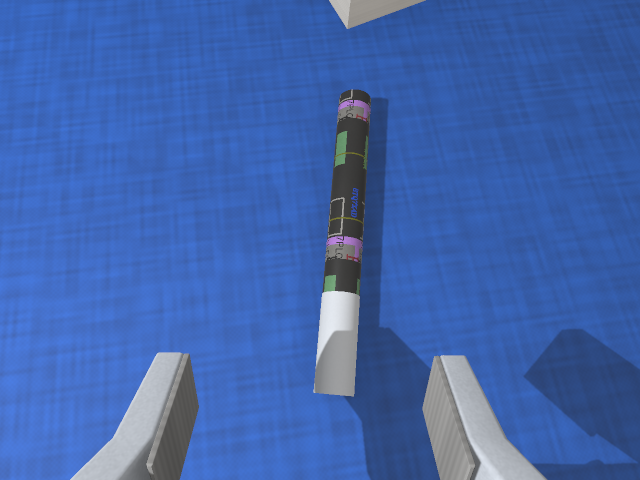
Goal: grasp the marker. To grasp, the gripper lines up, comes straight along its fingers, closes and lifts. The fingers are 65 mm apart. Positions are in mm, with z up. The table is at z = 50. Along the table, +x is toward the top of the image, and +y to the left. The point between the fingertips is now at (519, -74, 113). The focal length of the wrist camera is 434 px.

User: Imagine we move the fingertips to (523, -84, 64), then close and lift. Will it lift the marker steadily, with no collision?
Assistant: Yes

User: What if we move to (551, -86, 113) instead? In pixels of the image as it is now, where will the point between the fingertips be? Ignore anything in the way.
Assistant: (349, 270)

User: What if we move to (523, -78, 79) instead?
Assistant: (321, 372)

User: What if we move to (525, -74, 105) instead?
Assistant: (311, 360)

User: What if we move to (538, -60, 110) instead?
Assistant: (264, 315)

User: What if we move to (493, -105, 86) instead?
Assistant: (404, 468)

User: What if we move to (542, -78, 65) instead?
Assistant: (319, 324)

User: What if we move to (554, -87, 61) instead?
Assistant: (340, 295)
